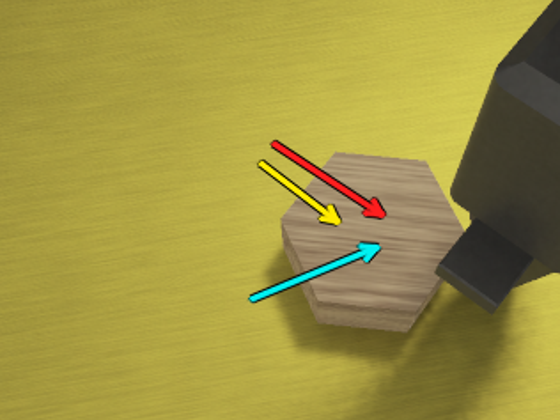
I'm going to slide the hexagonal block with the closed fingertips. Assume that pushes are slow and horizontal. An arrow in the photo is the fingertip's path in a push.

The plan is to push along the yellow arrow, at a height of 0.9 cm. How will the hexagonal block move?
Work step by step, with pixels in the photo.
The push goes from (261, 163) to (337, 221).
In the photo, it goes mostly right.
The center of mass is at (371, 242). Projected to the push's height, it's at (370, 246).
The push's line passes through the center of mass.
Pushing right, through the center of mass, slides it with almost no turn.
Answer: It slides along with almost no turn.
